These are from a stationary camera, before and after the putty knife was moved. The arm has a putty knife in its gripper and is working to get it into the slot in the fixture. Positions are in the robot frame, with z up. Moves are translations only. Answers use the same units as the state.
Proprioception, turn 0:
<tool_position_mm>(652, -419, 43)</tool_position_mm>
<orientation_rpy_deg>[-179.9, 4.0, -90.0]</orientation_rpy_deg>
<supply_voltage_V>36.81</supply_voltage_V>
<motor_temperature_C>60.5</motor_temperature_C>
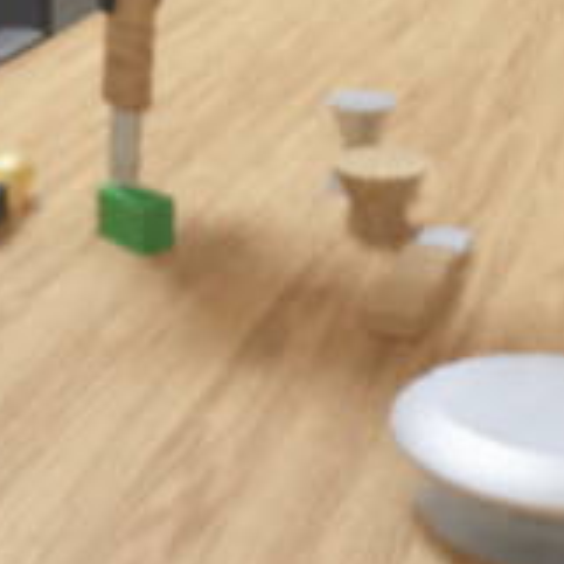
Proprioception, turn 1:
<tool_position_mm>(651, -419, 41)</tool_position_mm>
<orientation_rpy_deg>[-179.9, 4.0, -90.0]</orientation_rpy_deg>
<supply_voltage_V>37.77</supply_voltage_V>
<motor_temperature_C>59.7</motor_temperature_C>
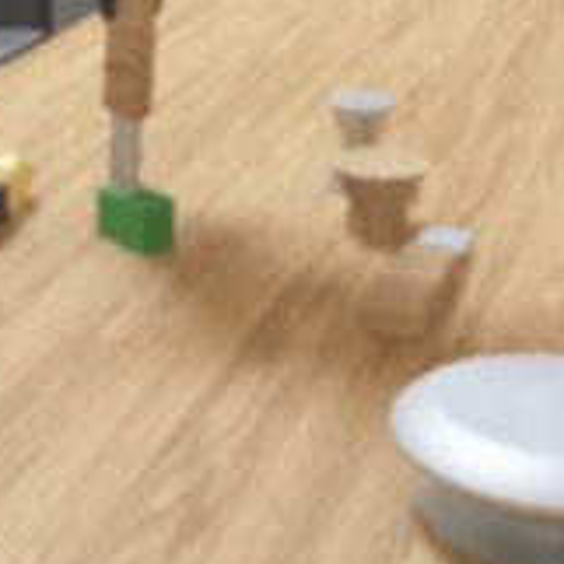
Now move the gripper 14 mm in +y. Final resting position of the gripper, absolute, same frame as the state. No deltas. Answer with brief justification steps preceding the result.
Now at (651, -419, 41)
Move by (0, 14, 0)
x: 651 + 0 = 651
y: -419 + 14 = -405
z: 41 + 0 = 41
So: (651, -405, 41)
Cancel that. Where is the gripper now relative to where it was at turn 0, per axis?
(-1, 0, -2)
